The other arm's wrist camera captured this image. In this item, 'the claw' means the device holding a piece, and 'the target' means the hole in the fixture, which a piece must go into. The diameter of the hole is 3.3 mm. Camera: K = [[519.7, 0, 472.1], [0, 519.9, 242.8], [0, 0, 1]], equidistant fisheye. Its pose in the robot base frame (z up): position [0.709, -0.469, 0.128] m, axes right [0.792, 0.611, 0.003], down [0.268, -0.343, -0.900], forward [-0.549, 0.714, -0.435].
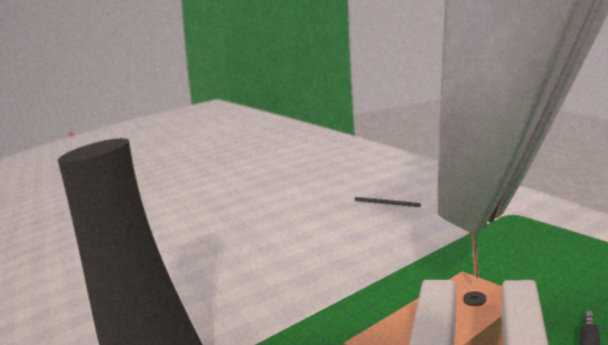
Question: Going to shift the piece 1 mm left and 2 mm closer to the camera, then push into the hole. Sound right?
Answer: Not yet. Tilt the piece's tail end 3.9° right and 5.6° farther from the camera, pivoting on its leading end. Then make that move, and slide it straight in.

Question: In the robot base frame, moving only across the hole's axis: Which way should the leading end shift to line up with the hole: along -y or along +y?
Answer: -y

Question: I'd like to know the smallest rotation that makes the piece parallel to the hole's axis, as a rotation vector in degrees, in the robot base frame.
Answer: [-7, 0, 0]

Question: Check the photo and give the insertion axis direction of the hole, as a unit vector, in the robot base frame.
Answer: [0.00, 0.00, -1.00]

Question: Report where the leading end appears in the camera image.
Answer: (477, 279)

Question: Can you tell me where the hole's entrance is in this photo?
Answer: (474, 297)

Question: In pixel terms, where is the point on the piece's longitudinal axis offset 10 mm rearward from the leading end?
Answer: (475, 257)

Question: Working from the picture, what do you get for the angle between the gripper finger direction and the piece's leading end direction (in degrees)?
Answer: 16.9

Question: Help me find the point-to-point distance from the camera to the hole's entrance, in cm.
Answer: 20.5 cm

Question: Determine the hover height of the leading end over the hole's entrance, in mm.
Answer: 7

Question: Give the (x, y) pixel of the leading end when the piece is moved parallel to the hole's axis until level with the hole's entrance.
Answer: (476, 295)

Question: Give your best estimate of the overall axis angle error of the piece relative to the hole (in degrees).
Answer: 6.8
